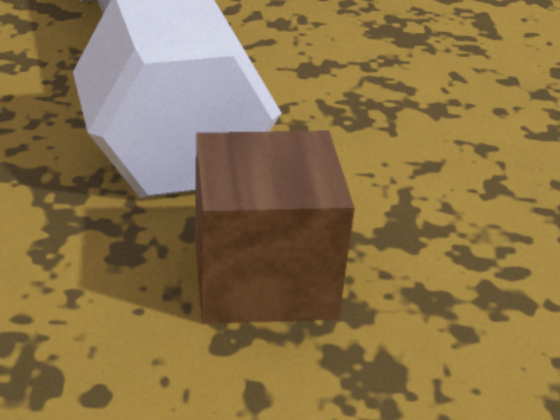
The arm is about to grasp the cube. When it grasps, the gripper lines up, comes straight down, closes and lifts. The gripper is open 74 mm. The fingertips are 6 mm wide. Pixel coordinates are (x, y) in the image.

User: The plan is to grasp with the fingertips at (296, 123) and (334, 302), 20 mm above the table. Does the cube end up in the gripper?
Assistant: Yes.
